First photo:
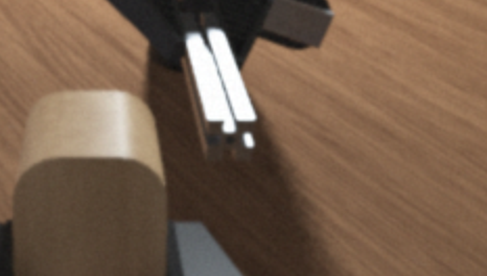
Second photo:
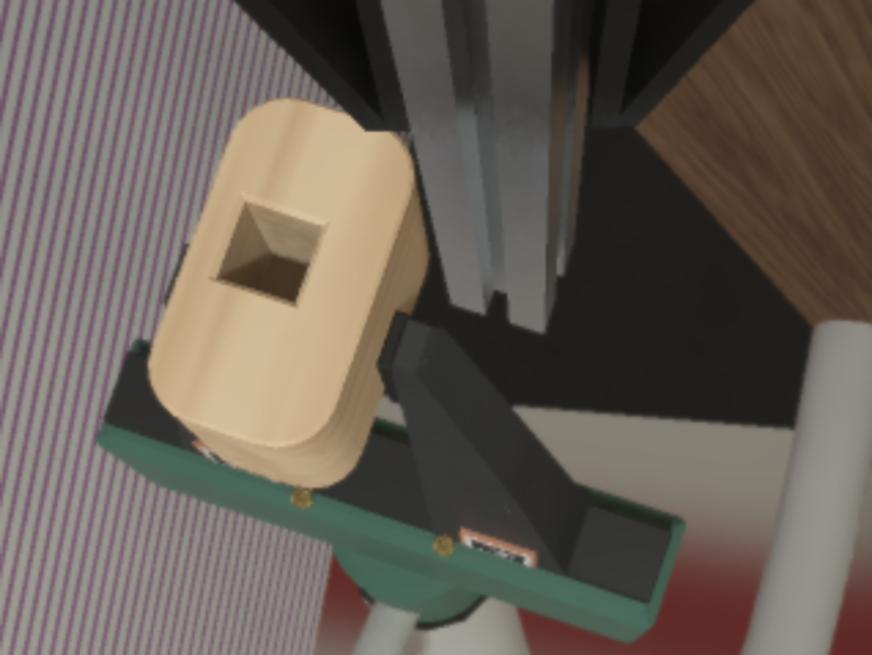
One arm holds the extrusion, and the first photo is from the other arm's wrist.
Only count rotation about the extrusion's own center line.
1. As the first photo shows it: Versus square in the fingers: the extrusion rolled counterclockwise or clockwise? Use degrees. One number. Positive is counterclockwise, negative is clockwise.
19
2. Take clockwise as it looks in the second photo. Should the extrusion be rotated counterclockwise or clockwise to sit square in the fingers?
counterclockwise
